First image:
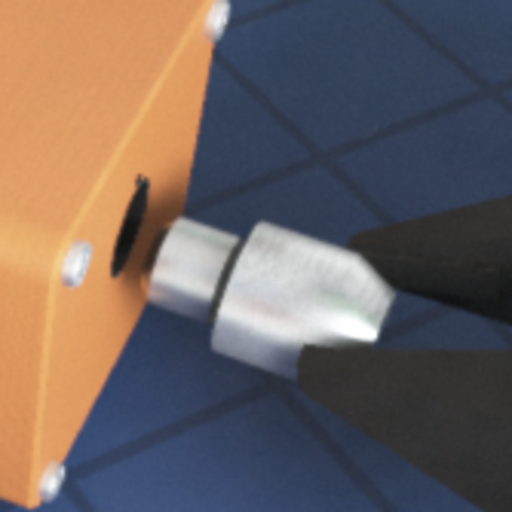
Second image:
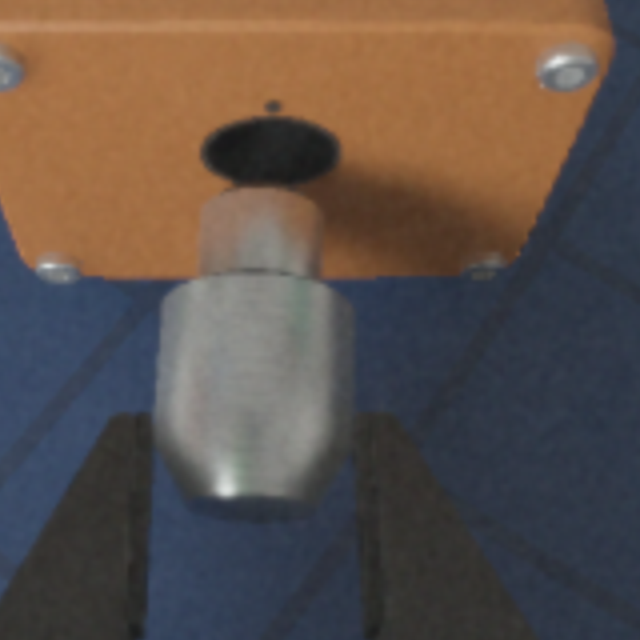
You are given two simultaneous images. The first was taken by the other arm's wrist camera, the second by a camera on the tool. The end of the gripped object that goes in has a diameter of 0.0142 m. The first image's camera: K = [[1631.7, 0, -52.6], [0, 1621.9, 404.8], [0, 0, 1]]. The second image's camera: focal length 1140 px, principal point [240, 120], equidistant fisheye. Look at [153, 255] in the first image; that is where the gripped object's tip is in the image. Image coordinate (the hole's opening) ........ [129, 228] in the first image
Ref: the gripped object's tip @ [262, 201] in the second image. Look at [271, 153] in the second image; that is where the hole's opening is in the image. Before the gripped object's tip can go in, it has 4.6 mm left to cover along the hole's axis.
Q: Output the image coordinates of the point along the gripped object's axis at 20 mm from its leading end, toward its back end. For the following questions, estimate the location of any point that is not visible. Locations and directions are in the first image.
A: [275, 299]
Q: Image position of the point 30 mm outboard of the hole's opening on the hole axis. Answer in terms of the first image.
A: [317, 288]
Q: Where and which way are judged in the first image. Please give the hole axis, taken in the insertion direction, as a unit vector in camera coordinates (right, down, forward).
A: [-0.91, -0.33, 0.25]
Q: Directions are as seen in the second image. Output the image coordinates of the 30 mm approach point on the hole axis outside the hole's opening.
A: [274, 402]
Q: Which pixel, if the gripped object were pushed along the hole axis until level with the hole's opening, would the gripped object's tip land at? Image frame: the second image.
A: [262, 167]
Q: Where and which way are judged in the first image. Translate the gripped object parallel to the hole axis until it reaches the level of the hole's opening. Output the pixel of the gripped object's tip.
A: [125, 246]
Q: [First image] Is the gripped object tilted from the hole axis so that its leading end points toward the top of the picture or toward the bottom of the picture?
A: up
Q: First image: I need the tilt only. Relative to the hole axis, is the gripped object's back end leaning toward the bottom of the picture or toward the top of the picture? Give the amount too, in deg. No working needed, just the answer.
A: 2° down
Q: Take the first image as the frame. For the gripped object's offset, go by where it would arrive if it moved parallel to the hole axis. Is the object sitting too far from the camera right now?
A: Yes
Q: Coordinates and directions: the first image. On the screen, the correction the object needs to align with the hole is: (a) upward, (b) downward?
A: (a) upward
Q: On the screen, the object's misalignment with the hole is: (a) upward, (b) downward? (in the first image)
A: (b) downward
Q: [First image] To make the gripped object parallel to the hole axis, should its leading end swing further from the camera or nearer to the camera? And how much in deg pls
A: 2° nearer
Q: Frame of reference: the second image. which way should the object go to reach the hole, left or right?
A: right
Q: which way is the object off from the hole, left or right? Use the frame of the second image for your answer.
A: left
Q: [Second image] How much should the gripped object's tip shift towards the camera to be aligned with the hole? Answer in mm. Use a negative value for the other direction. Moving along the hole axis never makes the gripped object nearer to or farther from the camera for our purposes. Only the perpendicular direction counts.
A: 3
